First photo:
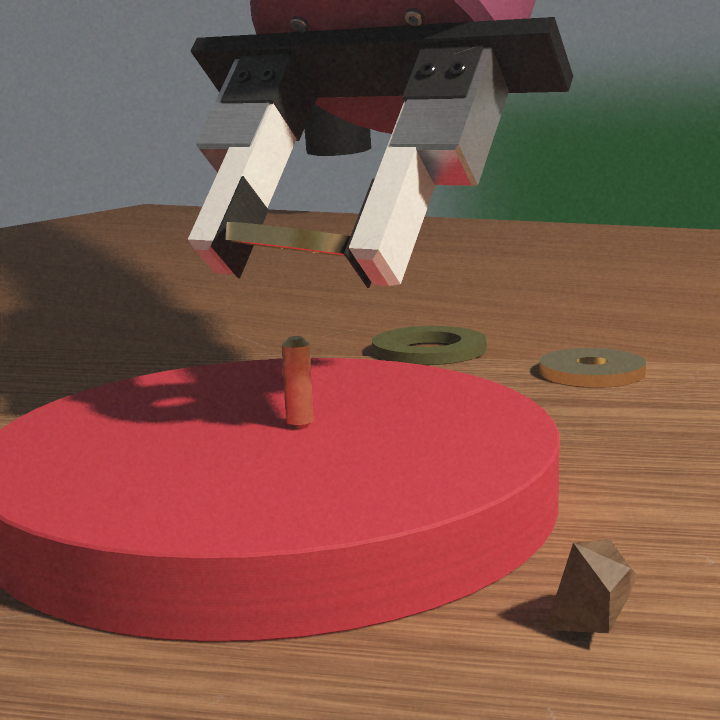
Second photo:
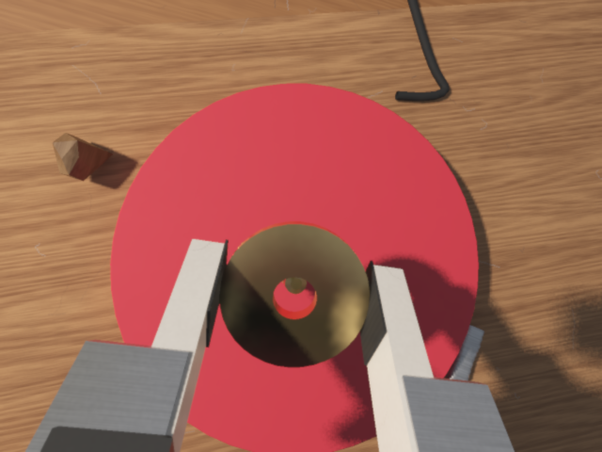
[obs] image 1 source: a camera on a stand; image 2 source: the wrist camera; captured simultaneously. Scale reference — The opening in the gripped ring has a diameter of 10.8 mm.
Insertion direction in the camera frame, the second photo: [-0.12, 0.06, 0.99]
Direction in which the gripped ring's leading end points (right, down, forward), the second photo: [-0.03, -0.16, 0.99]
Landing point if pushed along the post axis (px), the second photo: [287, 282]
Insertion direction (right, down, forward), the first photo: [0.03, 0.96, 0.26]
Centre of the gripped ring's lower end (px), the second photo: [294, 291]
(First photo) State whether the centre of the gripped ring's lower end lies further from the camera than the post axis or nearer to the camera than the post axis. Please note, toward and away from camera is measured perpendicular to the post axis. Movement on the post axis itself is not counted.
Nearer
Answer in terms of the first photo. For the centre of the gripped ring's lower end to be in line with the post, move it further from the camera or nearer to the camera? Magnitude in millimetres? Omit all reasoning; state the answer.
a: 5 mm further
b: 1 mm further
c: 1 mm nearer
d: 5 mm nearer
b
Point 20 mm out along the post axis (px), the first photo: [291, 259]
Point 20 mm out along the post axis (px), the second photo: [304, 291]
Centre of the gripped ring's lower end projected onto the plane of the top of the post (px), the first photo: [305, 338]
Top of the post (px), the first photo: [295, 337]
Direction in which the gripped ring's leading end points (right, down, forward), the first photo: [-0.12, 0.99, 0.08]
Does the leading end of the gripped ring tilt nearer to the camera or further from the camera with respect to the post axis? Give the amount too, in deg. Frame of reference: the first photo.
Nearer, 10°
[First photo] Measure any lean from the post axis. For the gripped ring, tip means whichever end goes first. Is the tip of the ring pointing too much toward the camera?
Yes
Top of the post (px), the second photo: [296, 283]
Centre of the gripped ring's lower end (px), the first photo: [300, 250]
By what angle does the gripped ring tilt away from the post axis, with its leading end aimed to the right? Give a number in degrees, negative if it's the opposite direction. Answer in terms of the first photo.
-10
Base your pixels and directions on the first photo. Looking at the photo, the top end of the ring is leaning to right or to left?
right
